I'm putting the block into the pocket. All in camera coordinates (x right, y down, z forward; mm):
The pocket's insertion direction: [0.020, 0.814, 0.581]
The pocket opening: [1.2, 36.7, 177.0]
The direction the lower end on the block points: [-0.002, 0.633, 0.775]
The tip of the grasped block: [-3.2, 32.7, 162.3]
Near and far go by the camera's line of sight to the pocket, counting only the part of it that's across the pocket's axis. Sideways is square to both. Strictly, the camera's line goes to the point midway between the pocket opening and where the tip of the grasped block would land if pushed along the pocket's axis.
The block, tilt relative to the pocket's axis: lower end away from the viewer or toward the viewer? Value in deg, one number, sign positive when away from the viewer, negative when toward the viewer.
15

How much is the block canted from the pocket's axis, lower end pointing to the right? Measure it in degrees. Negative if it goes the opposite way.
-1

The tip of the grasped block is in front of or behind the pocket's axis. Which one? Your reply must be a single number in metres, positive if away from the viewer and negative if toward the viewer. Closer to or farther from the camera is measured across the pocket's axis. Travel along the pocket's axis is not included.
-0.0095

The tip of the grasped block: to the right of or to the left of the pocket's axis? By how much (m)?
Left, 0.0045 m
